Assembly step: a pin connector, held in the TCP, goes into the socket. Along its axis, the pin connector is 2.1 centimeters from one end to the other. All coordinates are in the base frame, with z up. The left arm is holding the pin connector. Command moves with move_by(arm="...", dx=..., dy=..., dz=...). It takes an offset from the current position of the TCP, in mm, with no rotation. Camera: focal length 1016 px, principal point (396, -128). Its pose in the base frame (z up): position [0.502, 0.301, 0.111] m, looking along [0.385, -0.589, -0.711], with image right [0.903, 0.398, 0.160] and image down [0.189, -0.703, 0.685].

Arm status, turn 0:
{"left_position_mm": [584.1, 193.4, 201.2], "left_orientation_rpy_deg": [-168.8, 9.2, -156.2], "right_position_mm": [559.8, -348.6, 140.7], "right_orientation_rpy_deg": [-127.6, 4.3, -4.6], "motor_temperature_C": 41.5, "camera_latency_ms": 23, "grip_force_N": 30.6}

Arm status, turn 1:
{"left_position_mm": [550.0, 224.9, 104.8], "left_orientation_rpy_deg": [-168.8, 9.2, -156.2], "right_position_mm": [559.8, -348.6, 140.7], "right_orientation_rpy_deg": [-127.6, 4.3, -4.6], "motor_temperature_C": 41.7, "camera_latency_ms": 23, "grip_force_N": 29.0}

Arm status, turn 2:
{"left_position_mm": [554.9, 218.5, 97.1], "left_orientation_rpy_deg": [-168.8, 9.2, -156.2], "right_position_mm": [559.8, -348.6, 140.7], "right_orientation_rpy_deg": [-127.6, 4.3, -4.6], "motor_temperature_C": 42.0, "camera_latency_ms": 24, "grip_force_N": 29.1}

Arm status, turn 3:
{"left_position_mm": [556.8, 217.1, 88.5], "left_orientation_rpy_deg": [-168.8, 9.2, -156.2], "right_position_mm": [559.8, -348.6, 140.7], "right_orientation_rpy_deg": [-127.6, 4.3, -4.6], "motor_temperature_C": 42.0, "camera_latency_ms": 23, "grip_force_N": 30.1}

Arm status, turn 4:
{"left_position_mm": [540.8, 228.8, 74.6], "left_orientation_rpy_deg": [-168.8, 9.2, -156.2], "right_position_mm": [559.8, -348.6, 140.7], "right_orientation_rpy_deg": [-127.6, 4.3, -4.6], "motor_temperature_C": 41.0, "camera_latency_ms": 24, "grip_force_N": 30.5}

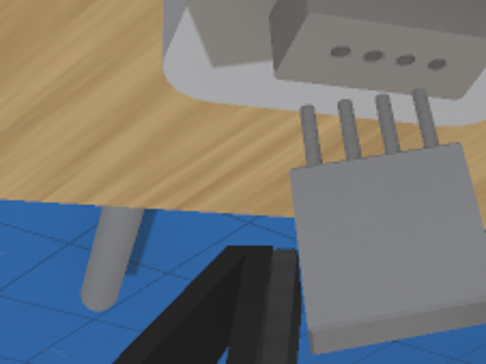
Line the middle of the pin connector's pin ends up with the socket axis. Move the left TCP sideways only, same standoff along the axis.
move_by(arm="left", dx=3.9, dy=-0.5, dz=0.0)
